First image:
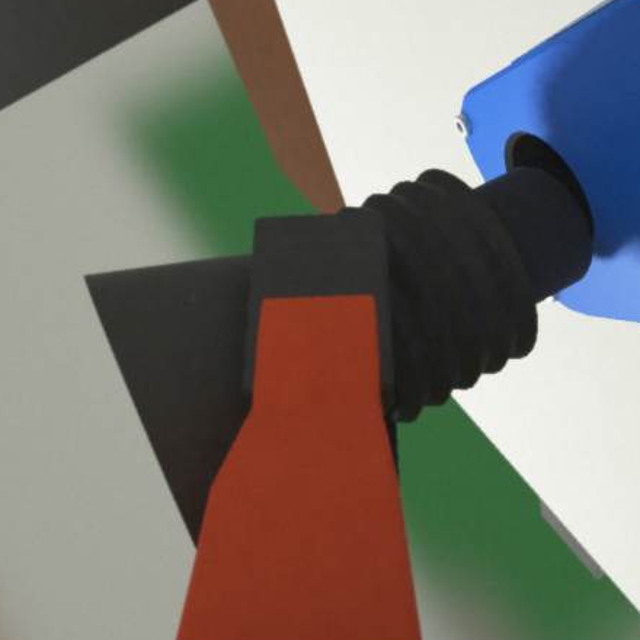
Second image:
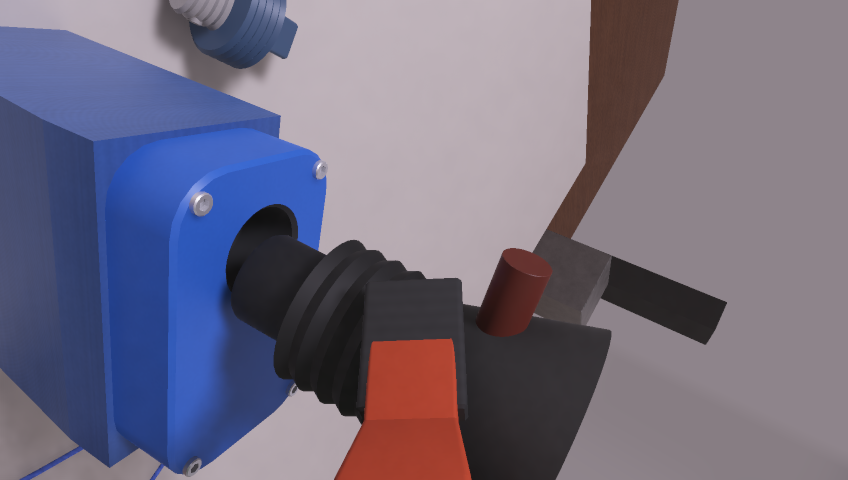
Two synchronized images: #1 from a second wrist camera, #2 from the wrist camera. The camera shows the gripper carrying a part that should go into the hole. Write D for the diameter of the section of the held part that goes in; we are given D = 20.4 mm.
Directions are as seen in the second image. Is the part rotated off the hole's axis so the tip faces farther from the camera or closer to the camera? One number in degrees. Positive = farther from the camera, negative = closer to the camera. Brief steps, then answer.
If it were straight, the part would be seen about 56° from end-on
It's seen about 62° from end-on
Its rear end leans 62 - 56 = 6° farther from the camera, so its tip points closer to the camera
So: -6
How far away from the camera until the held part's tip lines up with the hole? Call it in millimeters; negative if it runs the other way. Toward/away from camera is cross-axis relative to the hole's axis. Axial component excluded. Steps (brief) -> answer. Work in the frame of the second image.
The second image: tip at (263, 276), hole at (264, 252)
The first image: tip at (548, 222), hole at (546, 192)
Let g be the gap along the axis, d the offset away from the second image's camera, and s the offset downward in the second image
s ≈ 4.8 mm
In the second image it looks 2.0 mm out along the axis: 0.82 g + 0.57 d - 0.01 s = 2.0
In the first image it looks 2.1 mm out along the axis: 0.9 g - 0.31 d - 0.32 s = 2.1
Solving: g = 3.5 mm, d = -1.5 mm
So: +1.5
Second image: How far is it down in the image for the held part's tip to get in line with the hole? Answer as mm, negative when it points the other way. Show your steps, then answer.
Tip at (263, 276), hole at (264, 252)
Gap along the axis ≈ 3.5 mm
Pushed straight in, it lands at (250, 270)
Its miss has a component of 22.0 px down in the image
Scale that way ≈ 4.62 px/mm
Offset = 22.0 / 4.62 = 4.8 mm
So: -4.8
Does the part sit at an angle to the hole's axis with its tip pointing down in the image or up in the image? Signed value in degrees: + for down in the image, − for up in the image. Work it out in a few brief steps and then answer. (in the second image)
Tip at (263, 276)
50 mm back along its center line: (470, 389)
If it were straight, that would be at (472, 377)
The difference has a component of 12.3 px down in the image
At about 5.44 px/mm, that's 12.3 / 5.44 = 2.3 mm
Its rear end leans asin(2.3 / 50) = 3° that way, so its tip points up in the image
So: -3
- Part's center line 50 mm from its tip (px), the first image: (270, 364)
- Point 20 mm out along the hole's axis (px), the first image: (446, 248)
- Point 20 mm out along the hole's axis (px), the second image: (338, 286)
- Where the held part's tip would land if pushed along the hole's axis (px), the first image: (566, 212)
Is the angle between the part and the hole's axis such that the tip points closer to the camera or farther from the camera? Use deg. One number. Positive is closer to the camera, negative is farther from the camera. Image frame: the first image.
-6
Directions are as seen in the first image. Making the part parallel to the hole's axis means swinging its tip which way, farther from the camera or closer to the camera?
Closer
